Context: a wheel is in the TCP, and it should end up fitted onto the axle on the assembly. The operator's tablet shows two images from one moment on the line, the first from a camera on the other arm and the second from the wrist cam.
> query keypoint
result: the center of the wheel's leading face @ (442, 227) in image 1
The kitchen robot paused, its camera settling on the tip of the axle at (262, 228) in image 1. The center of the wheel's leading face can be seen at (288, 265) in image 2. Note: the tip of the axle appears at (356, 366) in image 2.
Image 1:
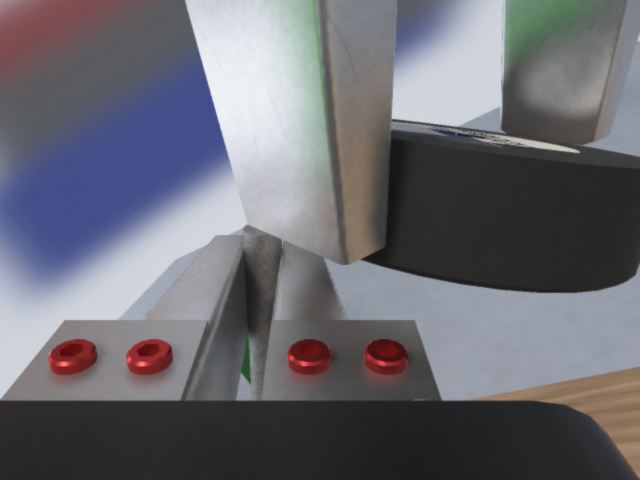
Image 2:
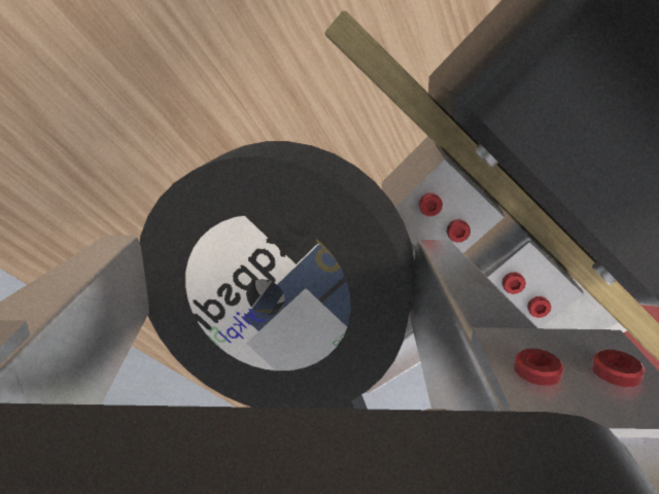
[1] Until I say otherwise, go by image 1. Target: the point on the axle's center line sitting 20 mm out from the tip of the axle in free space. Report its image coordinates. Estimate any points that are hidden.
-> (257, 110)
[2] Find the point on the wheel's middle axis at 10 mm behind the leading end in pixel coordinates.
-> (455, 162)
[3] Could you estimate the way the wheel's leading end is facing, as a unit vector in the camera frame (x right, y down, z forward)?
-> [-0.12, 0.95, 0.28]
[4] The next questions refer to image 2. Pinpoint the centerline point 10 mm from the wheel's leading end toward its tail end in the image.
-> (272, 287)
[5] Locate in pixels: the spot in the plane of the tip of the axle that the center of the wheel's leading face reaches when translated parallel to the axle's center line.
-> (291, 258)
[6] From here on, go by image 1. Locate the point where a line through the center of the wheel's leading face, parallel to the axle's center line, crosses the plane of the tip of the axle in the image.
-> (440, 250)
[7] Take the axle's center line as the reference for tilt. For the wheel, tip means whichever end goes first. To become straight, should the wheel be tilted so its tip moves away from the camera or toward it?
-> It should be tilted so its tip moves away from the camera.
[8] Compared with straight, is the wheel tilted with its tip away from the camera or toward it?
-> It's tilted with its tip toward the camera.
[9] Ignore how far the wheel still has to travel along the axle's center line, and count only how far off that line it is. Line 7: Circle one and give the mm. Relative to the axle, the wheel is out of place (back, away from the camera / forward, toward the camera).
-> Forward, toward the camera, 7.9 mm
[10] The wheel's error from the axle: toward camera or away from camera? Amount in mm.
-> Toward camera, 7.9 mm.
